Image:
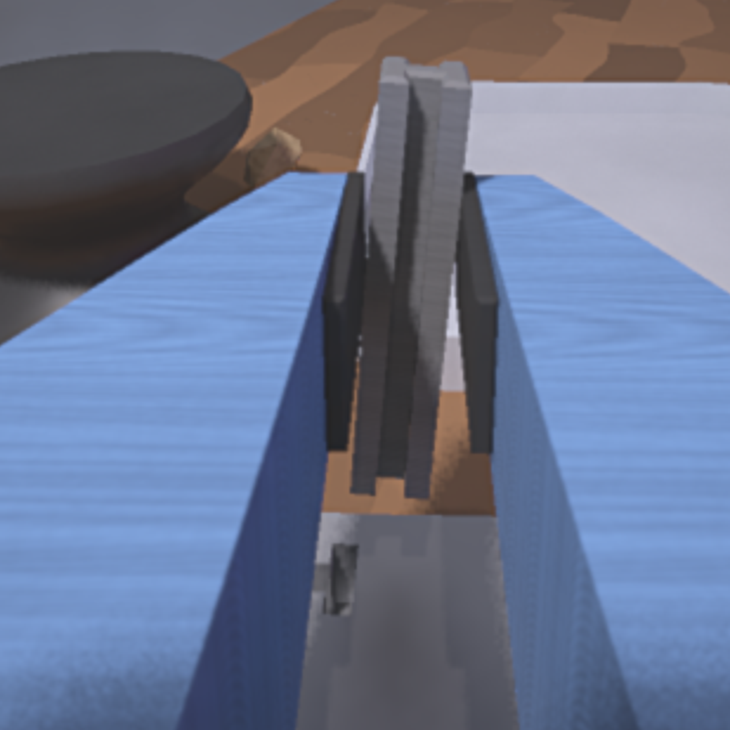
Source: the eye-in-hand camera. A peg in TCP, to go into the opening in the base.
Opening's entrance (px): (315, 577)
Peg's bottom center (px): (390, 472)
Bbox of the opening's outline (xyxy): [268, 542, 358, 615]
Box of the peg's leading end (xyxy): [354, 447, 423, 498]
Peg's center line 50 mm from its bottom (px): (418, 151)
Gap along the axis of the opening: 1.46 cm
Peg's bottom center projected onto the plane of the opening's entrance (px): (392, 547)
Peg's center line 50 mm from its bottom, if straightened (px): (380, 159)
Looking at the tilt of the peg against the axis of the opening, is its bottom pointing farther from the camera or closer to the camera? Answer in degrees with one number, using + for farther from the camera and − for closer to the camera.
-3.0
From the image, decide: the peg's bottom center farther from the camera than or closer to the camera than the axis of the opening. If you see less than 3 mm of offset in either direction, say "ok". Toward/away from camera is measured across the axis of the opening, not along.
Farther
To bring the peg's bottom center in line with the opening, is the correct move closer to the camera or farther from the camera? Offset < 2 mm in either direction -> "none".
Closer
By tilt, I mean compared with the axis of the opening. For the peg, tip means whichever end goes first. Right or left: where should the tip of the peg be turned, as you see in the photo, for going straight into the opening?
right
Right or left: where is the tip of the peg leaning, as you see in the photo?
left
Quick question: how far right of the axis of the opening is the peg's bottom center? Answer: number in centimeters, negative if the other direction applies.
1.16
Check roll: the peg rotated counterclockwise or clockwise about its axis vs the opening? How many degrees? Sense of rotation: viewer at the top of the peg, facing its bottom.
Counterclockwise, 1.7 deg
